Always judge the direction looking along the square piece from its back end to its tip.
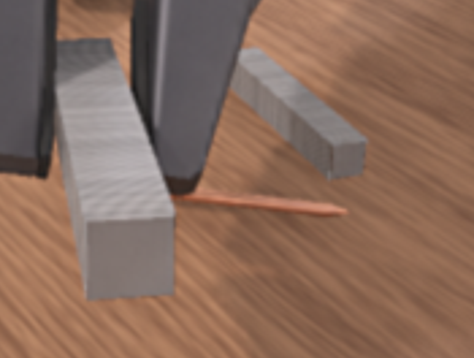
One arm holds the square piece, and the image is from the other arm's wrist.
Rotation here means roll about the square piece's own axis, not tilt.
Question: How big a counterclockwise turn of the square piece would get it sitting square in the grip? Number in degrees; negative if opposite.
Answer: 11.0
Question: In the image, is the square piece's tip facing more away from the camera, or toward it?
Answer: Toward
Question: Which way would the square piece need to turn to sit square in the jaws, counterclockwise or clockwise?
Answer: Counterclockwise
